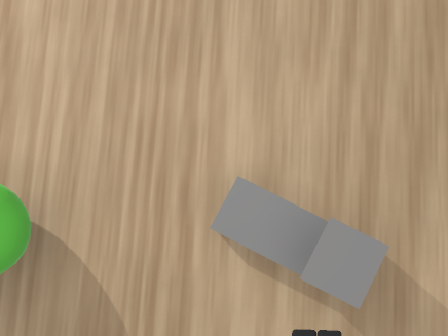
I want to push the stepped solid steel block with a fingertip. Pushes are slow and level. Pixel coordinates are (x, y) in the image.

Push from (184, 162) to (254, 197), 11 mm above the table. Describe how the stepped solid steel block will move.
It slides along with almost no turn.
